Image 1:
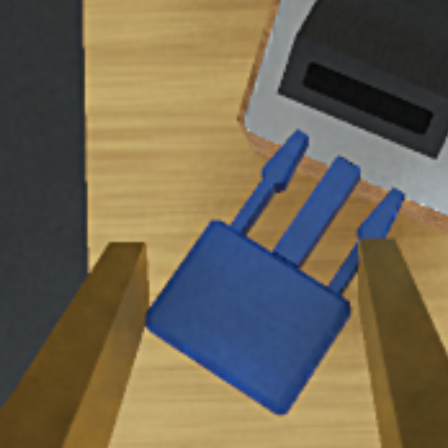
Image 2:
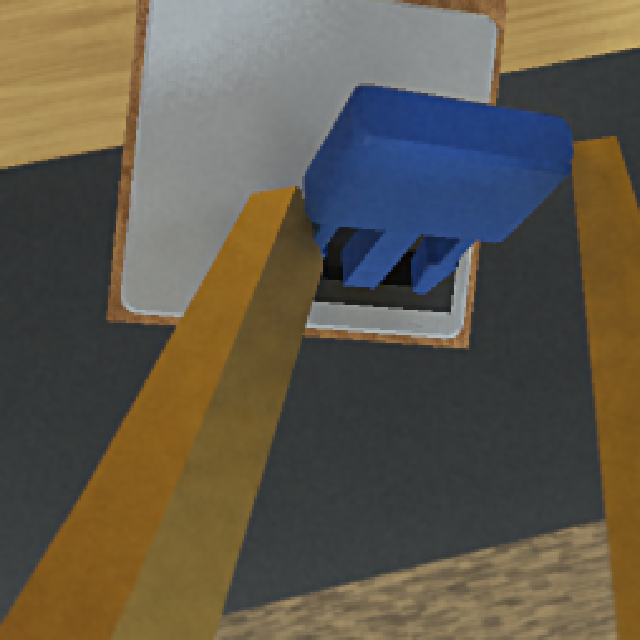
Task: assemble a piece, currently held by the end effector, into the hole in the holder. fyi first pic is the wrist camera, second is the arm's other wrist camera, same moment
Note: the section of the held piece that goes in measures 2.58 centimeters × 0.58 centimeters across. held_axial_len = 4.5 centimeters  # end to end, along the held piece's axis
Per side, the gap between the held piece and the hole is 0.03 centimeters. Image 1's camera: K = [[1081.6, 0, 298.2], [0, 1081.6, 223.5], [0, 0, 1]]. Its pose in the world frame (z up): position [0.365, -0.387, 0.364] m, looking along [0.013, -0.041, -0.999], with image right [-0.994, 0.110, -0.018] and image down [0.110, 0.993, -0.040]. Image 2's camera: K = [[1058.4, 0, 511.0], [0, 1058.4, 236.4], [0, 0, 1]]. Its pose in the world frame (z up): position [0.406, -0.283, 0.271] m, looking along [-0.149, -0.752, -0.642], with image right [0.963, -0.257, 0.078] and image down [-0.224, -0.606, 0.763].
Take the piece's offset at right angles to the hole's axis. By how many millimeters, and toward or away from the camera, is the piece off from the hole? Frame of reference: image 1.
0.8 mm away from the camera.
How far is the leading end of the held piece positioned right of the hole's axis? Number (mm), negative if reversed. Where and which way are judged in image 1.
+2.1
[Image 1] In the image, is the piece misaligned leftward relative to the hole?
No
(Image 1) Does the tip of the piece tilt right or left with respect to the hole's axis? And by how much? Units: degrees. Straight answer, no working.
10° right
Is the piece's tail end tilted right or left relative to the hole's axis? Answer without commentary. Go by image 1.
Left
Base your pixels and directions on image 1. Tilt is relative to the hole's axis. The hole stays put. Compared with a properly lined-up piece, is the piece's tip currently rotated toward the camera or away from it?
The tip is rotated 32° toward the camera.
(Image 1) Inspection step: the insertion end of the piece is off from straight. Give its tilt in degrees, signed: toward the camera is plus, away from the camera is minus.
32°
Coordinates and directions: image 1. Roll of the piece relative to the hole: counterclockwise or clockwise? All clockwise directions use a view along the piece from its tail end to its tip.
Counterclockwise
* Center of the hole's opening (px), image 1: (367, 98)
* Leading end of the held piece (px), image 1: (350, 166)
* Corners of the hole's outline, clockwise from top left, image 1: (309, 60), (435, 112), (423, 136), (301, 85)
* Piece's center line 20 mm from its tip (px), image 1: (290, 254)
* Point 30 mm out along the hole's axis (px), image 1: (326, 191)
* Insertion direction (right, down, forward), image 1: [0.29, -0.63, 0.73]
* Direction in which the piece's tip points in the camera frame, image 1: [0.55, -0.80, 0.25]
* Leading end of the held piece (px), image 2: (357, 270)
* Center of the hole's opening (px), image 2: (358, 263)
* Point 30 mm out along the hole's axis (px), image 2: (376, 285)
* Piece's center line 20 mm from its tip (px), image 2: (401, 215)
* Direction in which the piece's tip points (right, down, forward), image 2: [-0.43, 0.42, 0.80]
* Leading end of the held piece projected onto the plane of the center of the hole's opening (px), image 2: (347, 257)
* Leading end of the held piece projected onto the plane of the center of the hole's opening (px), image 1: (376, 106)
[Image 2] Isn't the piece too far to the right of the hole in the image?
No
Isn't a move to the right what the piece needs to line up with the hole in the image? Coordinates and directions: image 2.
Yes
